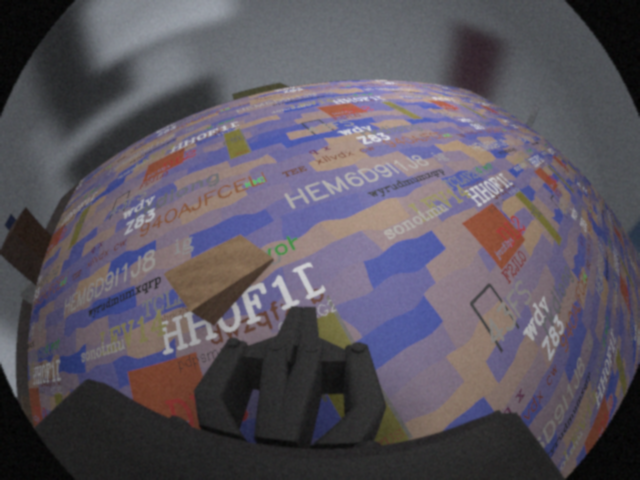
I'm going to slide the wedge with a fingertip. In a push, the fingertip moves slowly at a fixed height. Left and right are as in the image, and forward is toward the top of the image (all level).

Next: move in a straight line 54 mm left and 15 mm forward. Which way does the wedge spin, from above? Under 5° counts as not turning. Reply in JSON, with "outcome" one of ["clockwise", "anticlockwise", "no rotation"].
{"outcome": "clockwise"}

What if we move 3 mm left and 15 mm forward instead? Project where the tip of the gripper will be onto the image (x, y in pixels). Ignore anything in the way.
(298, 294)

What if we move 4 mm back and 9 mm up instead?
(302, 325)
